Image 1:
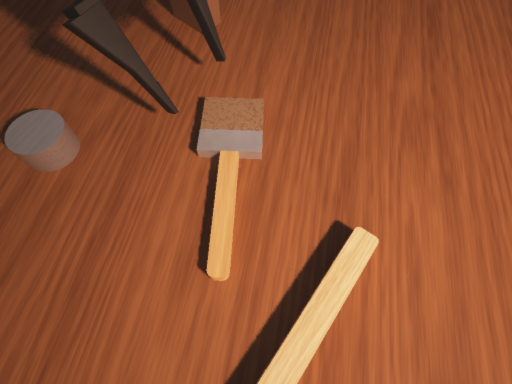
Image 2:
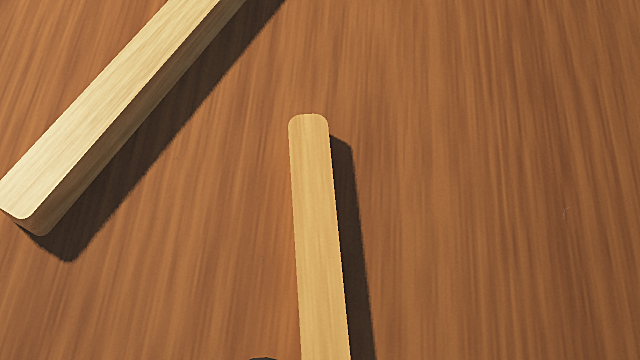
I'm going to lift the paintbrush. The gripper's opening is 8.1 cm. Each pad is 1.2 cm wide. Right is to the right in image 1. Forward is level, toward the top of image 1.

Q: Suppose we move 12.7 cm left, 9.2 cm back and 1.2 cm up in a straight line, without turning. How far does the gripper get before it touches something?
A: All the way
